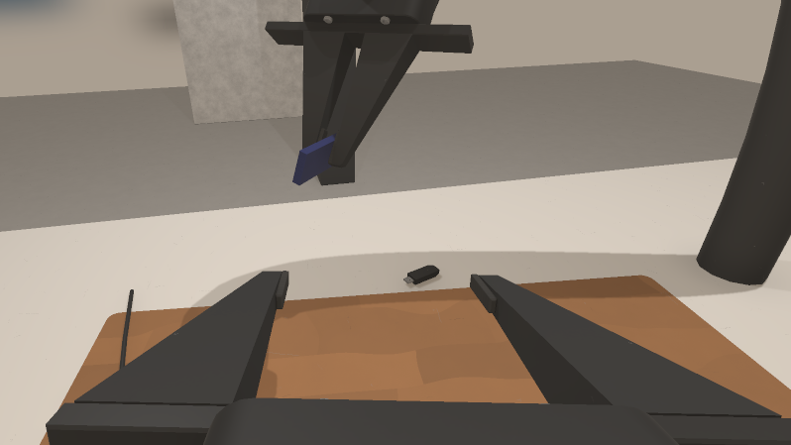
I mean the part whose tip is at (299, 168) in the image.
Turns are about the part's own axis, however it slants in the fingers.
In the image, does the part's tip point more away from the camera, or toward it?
toward
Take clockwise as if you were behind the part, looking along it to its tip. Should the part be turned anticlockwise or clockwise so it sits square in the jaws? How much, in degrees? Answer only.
clockwise, 16°
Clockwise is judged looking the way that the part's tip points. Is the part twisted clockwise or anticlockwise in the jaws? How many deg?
anticlockwise, 16°
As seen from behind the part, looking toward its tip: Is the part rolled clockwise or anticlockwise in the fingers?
anticlockwise
